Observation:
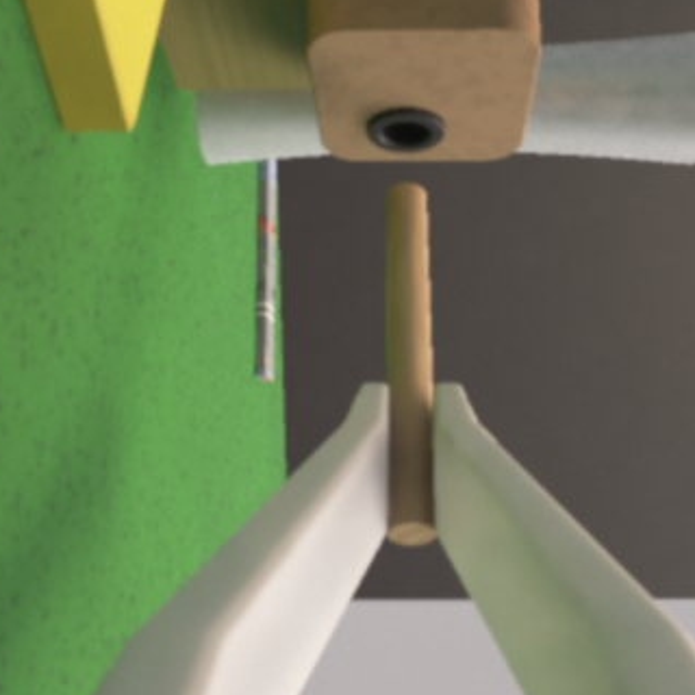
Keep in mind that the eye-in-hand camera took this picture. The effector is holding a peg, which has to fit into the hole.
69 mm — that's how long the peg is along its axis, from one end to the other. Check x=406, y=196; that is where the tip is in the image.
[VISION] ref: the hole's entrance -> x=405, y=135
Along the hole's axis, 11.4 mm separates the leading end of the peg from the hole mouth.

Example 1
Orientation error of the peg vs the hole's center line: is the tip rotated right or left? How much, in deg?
1 degree left
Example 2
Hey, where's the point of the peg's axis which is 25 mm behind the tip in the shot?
x=408, y=302
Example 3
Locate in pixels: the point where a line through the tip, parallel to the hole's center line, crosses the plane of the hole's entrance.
x=405, y=142
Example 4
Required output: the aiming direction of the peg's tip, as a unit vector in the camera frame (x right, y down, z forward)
[-0.02, -0.81, 0.59]
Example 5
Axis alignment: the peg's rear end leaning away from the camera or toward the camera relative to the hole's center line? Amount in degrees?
17 degrees toward
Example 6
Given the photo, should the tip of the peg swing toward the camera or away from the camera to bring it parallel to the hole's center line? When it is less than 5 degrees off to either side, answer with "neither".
toward
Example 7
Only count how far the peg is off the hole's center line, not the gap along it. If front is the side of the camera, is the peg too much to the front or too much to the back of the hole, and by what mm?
Too much to the back, 2.7 mm.
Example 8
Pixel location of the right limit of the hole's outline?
x=430, y=135
